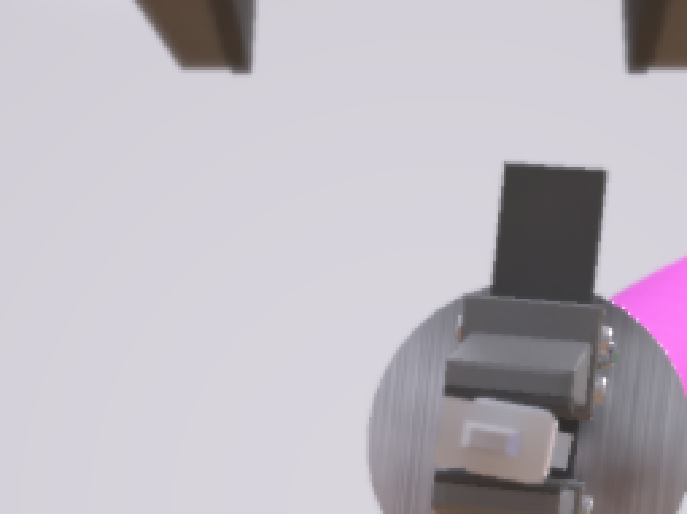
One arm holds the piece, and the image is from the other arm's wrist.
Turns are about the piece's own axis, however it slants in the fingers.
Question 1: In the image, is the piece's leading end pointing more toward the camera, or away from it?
toward

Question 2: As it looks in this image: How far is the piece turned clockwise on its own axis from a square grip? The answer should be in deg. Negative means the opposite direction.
5
